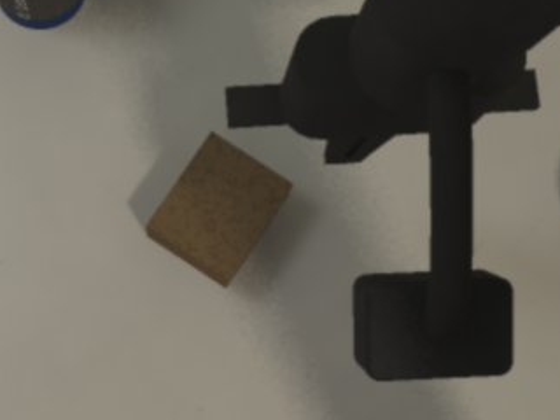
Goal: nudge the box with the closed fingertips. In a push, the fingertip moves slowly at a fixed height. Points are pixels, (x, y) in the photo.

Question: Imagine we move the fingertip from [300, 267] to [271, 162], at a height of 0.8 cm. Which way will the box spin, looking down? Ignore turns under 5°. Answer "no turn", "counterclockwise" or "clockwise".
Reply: counterclockwise
